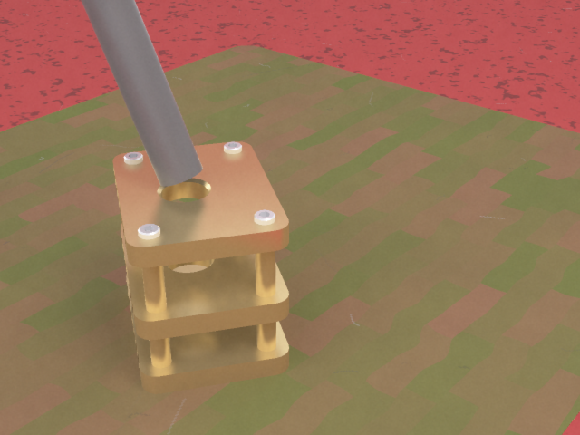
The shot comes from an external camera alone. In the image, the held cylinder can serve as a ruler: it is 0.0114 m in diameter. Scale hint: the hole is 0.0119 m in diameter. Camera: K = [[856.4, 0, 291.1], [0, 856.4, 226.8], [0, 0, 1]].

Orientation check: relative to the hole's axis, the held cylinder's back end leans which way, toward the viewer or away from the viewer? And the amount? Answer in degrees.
11° away
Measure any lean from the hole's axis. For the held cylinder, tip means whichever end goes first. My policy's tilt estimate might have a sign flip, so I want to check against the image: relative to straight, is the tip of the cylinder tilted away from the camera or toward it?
The tip is tilted toward the camera.
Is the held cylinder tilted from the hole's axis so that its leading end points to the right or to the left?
right
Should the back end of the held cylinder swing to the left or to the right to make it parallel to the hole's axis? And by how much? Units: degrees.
18° right
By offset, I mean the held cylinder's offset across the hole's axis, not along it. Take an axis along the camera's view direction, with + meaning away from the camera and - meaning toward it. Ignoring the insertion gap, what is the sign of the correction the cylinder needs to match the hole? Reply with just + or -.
-
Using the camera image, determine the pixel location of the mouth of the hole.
[184, 189]
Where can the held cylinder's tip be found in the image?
[181, 176]
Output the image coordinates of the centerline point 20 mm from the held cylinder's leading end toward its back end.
[150, 102]
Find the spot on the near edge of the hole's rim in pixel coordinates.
[185, 200]
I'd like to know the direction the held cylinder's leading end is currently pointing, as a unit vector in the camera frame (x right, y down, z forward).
[0.33, 0.88, 0.35]
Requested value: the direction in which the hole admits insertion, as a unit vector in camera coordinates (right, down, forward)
[0.00, 0.87, 0.50]
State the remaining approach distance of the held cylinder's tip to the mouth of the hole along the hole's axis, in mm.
3 mm
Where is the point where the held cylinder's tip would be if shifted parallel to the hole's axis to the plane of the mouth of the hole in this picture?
[182, 188]
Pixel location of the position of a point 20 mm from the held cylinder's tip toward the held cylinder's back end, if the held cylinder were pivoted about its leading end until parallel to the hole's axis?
[176, 101]
